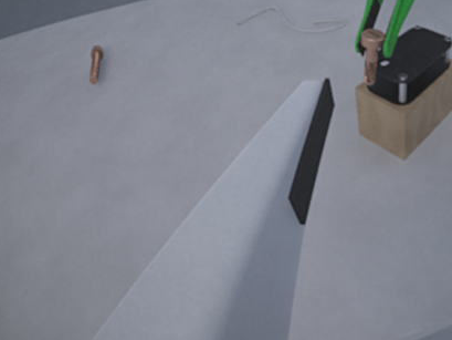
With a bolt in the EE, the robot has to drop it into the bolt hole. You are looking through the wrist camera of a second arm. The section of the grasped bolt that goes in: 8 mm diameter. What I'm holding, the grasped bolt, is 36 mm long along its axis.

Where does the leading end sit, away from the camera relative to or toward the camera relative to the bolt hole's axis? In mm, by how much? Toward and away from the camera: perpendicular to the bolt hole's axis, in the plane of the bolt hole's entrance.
Toward, 29 mm
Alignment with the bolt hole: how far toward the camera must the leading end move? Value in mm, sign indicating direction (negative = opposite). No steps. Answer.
-29
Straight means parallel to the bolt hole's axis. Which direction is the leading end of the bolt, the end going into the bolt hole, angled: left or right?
left
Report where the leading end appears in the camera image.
(369, 80)
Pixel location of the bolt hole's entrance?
(385, 62)
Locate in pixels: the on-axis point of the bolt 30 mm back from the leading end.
(372, 42)
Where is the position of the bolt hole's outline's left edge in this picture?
(379, 62)
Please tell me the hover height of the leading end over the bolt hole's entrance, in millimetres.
6 mm
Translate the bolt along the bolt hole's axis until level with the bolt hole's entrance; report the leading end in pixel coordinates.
(369, 87)
